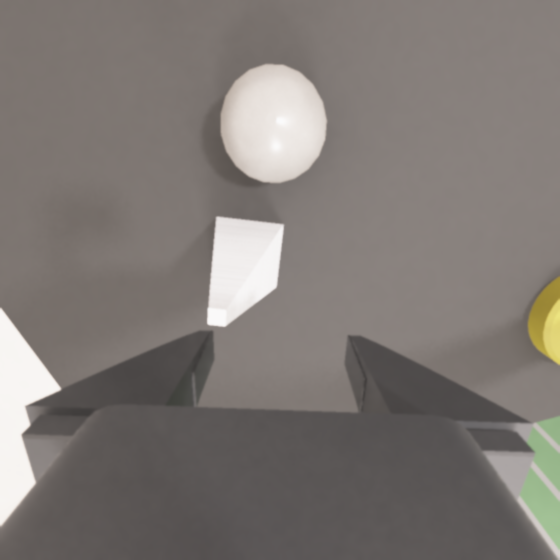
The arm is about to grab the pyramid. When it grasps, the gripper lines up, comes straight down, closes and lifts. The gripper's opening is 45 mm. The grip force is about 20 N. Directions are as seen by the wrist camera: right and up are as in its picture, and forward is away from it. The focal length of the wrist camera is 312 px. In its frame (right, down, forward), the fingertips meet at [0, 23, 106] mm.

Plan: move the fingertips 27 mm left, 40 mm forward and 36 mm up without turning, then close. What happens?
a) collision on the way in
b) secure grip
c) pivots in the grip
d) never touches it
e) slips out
d

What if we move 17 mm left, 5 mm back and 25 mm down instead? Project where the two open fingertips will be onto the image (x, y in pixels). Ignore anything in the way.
[157, 424] and [295, 429]

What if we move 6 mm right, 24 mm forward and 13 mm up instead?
[239, 301] and [347, 304]

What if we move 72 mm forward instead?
[240, 318] and [319, 321]
